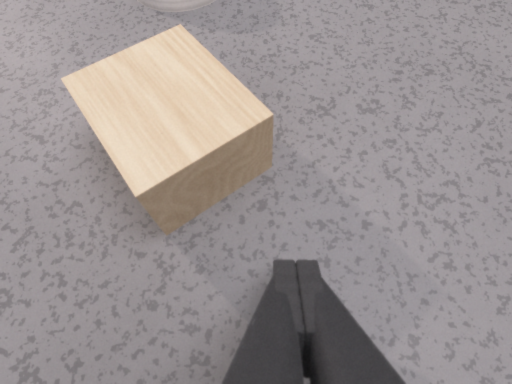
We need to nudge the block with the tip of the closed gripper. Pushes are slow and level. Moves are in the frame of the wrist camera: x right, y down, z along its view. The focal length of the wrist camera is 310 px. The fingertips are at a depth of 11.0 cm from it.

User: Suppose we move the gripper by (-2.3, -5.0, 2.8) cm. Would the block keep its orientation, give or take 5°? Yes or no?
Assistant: No

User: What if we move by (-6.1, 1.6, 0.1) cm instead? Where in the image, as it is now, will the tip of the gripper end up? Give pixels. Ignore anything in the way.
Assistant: (124, 322)

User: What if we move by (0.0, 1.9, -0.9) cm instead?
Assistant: (297, 347)
